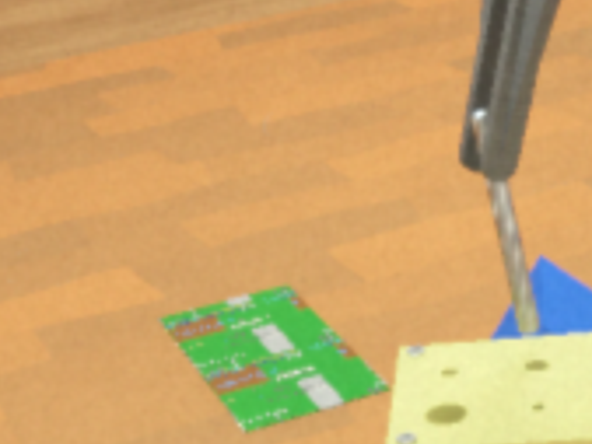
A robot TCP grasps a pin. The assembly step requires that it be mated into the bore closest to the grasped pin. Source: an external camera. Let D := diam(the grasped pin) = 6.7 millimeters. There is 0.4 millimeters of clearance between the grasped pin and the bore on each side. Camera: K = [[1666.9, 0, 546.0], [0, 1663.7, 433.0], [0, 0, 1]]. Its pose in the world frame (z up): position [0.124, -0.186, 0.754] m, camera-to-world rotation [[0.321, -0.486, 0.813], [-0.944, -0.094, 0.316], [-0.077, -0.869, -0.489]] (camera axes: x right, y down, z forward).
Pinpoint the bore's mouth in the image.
(536, 365)
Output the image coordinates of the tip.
(530, 331)
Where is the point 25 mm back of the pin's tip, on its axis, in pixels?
(512, 253)
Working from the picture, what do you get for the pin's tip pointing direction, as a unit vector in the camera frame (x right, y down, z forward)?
[0.20, 0.90, 0.38]
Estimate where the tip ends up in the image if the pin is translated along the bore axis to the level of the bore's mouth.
(532, 354)
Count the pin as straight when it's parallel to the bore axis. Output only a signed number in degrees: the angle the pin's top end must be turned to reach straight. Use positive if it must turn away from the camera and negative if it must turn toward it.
-7
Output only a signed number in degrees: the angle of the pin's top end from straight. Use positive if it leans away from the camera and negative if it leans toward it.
7
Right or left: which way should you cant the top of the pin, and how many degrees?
Right, 7 degrees
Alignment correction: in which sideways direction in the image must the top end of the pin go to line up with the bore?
Right
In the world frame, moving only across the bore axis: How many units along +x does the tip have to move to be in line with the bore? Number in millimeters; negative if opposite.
-7.1
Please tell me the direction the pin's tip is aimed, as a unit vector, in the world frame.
[-0.06, -0.15, -0.99]
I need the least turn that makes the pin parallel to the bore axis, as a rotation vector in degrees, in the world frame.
[9, -4, 0]
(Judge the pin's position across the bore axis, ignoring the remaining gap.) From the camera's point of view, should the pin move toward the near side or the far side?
Toward the near side.
